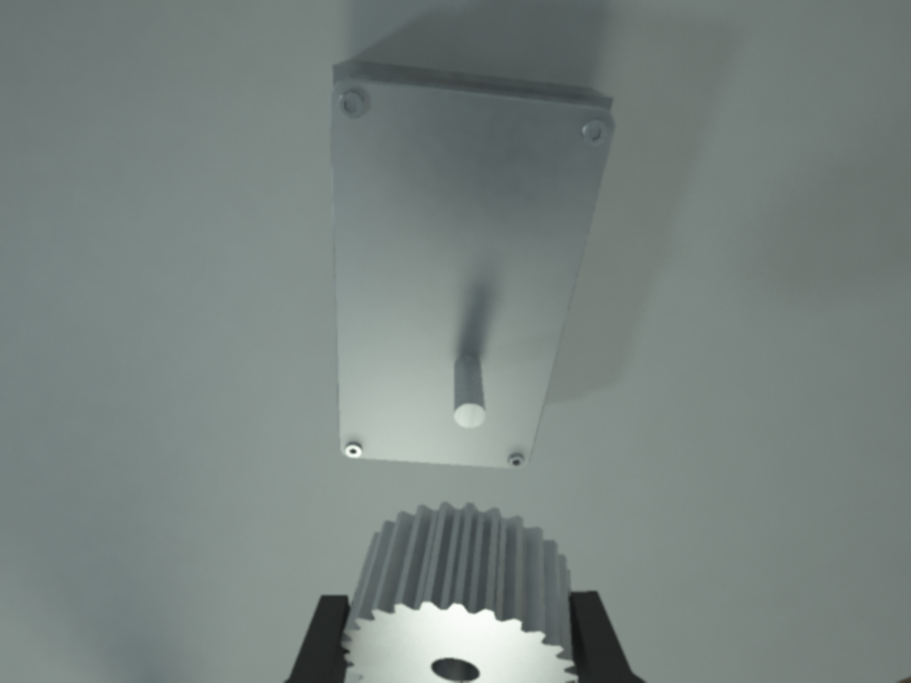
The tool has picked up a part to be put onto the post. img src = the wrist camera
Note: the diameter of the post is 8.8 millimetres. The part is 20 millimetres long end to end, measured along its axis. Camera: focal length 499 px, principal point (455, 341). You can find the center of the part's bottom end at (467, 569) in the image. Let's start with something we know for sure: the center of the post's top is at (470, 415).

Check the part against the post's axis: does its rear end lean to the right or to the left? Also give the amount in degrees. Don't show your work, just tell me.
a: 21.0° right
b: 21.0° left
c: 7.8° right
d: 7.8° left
d
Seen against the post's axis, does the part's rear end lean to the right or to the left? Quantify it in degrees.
Left, 7.8°
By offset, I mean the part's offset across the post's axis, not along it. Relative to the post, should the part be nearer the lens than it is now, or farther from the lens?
Nearer
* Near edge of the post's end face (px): (469, 403)
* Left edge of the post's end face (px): (454, 416)
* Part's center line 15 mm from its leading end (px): (458, 640)
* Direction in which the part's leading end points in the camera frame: [0.13, -0.54, 0.83]
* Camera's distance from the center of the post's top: 14.0 cm
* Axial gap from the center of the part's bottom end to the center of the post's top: 40.5 mm
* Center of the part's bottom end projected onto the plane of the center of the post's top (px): (462, 440)
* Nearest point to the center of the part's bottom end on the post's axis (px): (476, 543)
